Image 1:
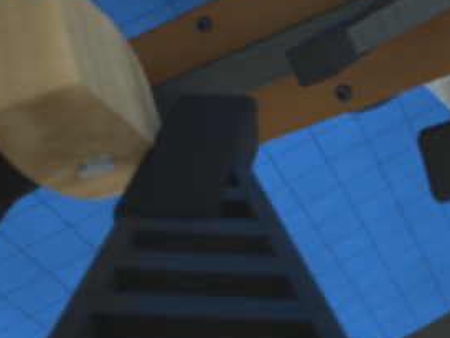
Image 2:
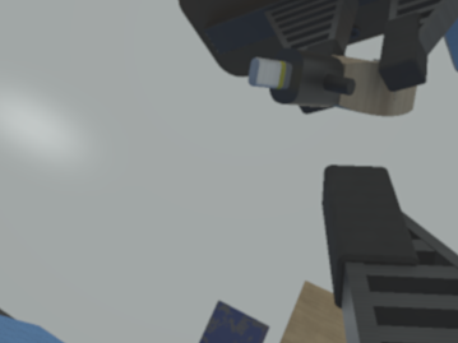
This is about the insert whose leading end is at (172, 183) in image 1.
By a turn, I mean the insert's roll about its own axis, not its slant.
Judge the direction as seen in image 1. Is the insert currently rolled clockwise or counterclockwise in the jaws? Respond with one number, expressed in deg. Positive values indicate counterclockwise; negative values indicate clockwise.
25
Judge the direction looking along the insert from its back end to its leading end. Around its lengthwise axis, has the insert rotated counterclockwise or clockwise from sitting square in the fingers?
counterclockwise
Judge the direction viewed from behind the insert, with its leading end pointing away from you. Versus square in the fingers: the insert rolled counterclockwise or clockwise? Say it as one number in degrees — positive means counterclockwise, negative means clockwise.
25
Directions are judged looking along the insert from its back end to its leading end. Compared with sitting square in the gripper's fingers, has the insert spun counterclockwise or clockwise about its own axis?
counterclockwise
